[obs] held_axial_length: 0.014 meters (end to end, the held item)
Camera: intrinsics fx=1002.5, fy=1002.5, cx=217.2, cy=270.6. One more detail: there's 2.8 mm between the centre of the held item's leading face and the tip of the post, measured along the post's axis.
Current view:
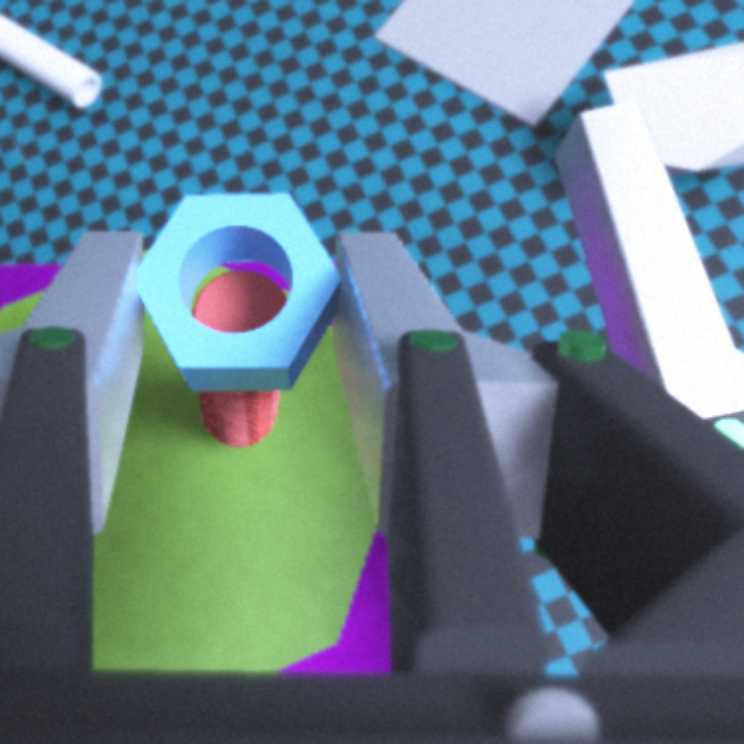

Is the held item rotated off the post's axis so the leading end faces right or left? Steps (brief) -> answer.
Leading end at (242, 308)
10 mm back along its center line: (237, 286)
If it were straight, that would be at (243, 285)
The difference has a component of 5.7 px left
At about 6.97 px/mm, that's 5.7 / 6.97 = 0.8 mm
Its tail end leans asin(0.8 / 10) = 5° that way, so its leading end points right
So: right
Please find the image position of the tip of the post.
(242, 314)
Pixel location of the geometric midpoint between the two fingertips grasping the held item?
(239, 289)
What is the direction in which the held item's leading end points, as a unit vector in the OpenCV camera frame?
[0.09, 0.35, 0.93]
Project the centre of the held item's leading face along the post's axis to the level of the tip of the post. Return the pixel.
(242, 314)
